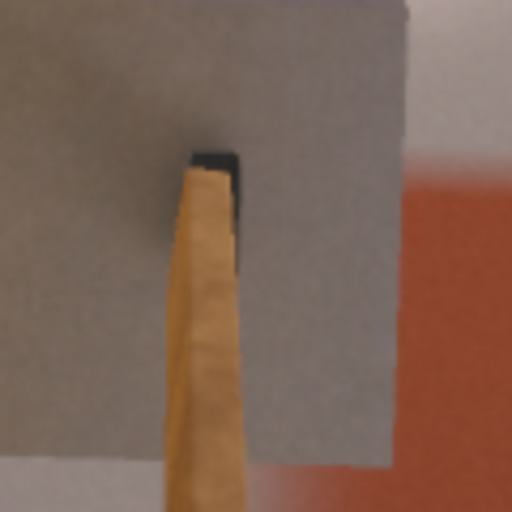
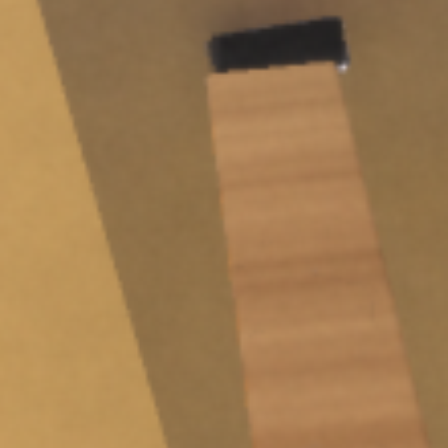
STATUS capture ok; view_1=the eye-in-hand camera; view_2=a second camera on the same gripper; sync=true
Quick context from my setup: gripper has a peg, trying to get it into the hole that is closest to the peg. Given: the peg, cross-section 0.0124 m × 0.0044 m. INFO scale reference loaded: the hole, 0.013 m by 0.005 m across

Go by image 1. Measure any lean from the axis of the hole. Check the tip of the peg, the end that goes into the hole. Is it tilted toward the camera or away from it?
Toward the camera
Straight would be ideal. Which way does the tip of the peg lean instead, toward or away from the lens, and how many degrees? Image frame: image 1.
Toward the lens, 7°
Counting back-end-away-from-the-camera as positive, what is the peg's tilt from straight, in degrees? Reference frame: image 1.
7 degrees
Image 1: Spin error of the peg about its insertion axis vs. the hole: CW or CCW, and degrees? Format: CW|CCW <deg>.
CW 7
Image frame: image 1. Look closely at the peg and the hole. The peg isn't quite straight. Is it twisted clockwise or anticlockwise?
clockwise
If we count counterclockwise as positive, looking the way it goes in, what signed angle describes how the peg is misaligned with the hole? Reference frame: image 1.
-7°
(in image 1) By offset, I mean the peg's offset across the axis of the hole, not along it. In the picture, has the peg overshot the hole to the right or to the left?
It has overshot to the left.
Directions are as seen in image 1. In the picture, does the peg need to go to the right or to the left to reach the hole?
It needs to go to the right.
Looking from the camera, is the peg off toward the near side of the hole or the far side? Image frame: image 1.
Near side
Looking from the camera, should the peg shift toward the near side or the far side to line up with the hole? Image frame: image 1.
Far side
